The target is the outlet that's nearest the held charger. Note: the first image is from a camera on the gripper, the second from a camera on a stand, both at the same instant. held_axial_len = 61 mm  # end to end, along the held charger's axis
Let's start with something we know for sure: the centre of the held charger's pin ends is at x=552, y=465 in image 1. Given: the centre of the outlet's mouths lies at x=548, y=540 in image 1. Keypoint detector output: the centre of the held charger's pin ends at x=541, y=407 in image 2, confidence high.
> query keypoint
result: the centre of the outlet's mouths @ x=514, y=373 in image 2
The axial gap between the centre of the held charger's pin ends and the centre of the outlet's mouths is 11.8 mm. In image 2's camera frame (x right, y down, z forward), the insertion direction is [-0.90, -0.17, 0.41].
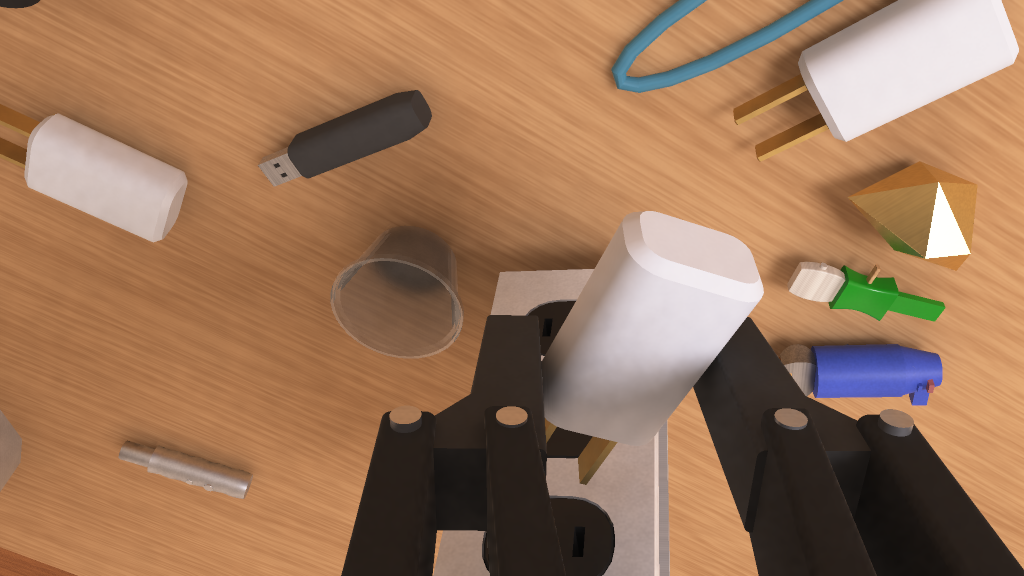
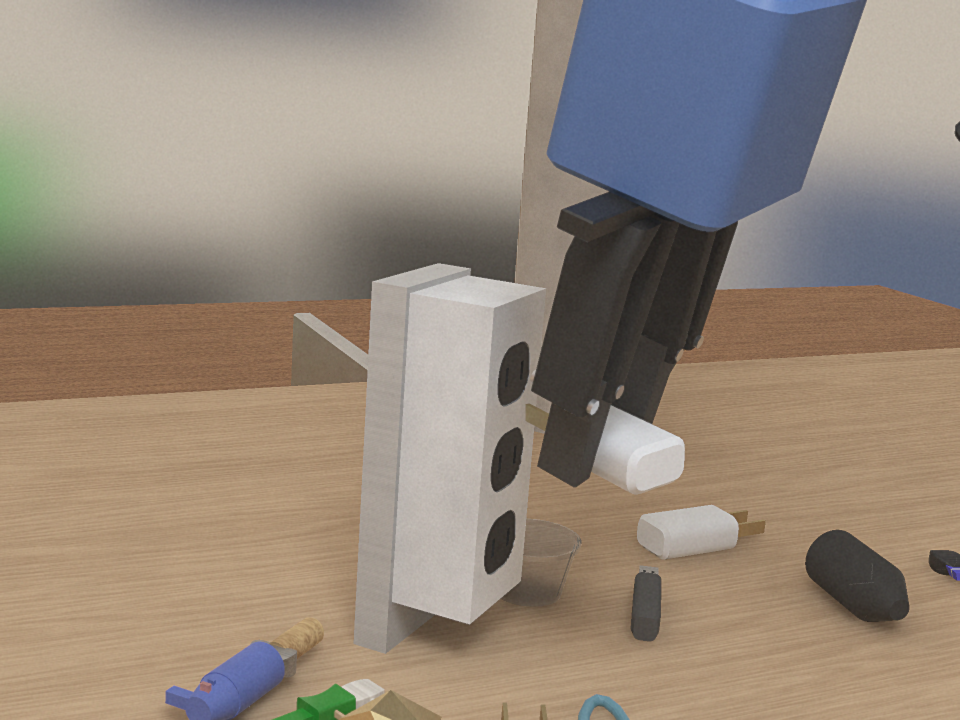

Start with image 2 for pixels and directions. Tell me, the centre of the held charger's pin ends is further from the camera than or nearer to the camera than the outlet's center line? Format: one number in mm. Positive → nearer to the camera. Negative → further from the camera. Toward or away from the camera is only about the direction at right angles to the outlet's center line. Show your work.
Image 2: leading end at x=541, y=407, outlet at x=514, y=373
Image 1: leading end at x=552, y=465, outlet at x=548, y=540
Let g be the gap along the axis, d the offset away from image 2's camera, and s the offset downward in image 2
s ≈ 9.9 mm
In image 2 it looks 11.5 mm out along the axis: 0.92 g + 0.38 d = 11.5
In image 1 it looks 4.1 mm across the axis (right is positive): -0.84 d + 0.54 s = 4.1
Solving: g = 11.9 mm, d = 1.5 mm
Answer: -1.5
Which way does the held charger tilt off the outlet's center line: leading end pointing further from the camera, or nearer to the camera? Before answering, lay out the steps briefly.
If it were straight, the held charger would be seen about 69° from end-on
It's seen about 43° from end-on
Its tail end leans 69 - 43 = 26° nearer to the camera, so its leading end points further from the camera
Answer: Further
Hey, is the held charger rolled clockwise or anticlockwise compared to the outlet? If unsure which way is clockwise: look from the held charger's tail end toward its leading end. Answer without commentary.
Anticlockwise
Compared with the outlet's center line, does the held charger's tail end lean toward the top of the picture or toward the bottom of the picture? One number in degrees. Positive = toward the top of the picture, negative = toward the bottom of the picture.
-10
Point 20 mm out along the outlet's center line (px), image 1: x=535, y=481
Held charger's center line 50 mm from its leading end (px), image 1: x=665, y=296
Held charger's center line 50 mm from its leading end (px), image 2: x=636, y=455
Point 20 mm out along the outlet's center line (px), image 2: x=566, y=384
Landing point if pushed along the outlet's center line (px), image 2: x=510, y=401
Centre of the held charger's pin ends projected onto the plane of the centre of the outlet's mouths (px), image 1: x=559, y=500
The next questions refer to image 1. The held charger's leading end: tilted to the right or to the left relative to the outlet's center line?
Left
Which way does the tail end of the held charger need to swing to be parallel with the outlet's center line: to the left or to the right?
Left
